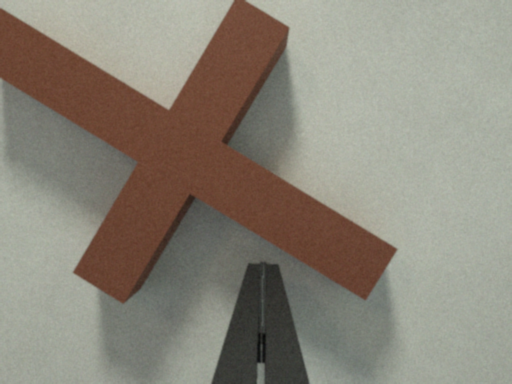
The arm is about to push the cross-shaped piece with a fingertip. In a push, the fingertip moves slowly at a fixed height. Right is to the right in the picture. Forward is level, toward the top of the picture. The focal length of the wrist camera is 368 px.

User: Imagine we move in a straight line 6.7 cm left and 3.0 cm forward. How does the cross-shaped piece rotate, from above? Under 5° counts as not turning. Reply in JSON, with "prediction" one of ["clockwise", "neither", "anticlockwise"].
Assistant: {"prediction": "clockwise"}

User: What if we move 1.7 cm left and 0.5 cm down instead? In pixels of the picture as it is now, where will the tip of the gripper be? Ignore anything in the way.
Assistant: (217, 273)

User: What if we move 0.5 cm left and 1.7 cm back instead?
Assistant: (248, 323)
